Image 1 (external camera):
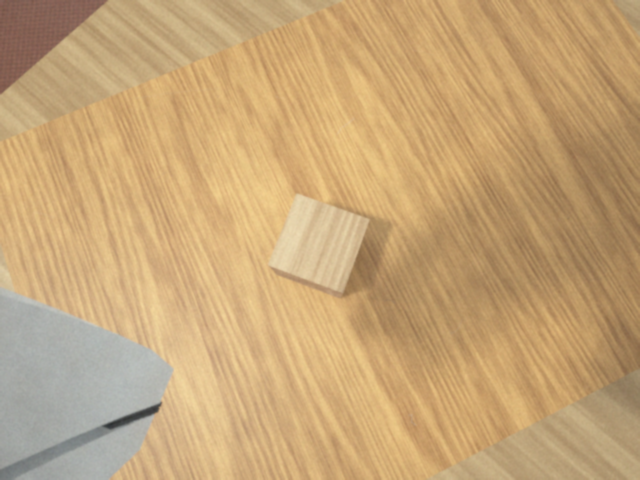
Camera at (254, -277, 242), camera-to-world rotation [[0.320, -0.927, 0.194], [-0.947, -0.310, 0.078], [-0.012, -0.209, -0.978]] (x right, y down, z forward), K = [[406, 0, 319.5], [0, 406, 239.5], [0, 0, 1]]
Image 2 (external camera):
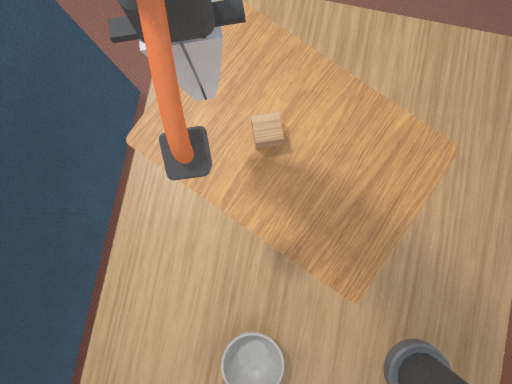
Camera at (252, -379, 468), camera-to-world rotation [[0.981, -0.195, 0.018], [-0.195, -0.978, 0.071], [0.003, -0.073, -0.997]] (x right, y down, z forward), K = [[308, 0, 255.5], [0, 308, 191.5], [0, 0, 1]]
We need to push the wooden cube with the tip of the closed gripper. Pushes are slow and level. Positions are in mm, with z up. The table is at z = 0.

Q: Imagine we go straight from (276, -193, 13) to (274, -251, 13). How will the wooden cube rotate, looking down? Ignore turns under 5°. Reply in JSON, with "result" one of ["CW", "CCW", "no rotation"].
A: {"result": "CCW"}
